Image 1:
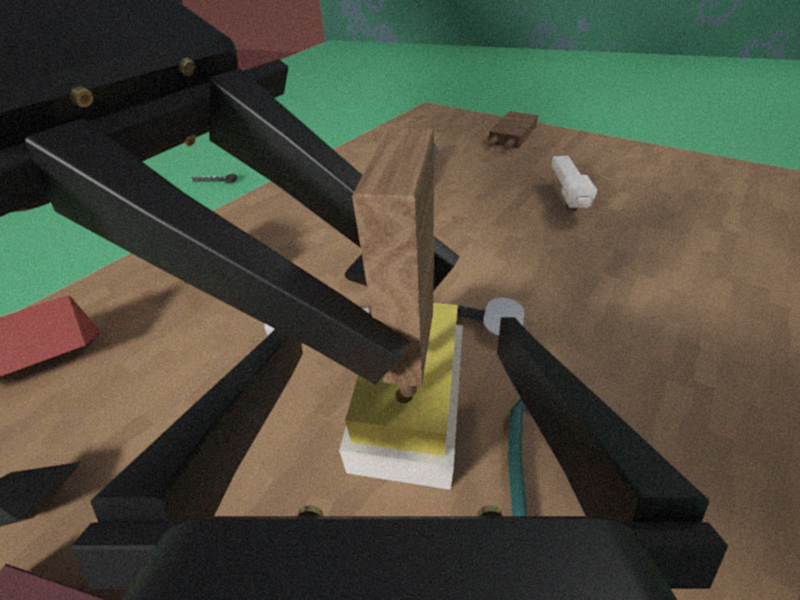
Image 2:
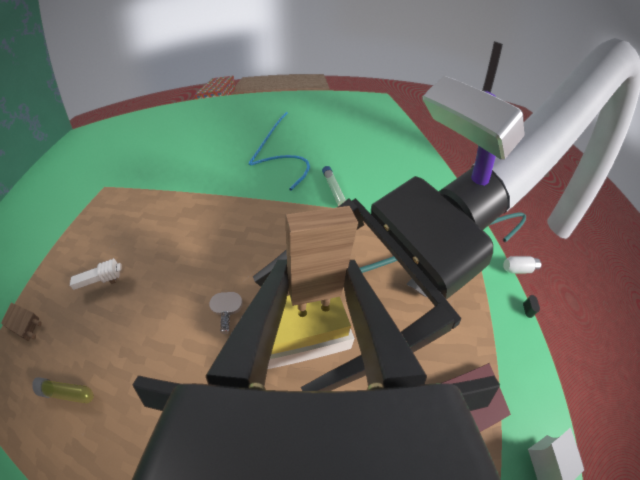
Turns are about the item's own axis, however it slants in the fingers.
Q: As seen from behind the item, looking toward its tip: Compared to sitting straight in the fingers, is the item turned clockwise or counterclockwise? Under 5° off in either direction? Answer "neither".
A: Counterclockwise
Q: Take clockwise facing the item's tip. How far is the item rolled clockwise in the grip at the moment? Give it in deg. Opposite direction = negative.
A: 15
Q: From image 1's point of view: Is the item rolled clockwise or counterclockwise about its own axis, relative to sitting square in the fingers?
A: Counterclockwise
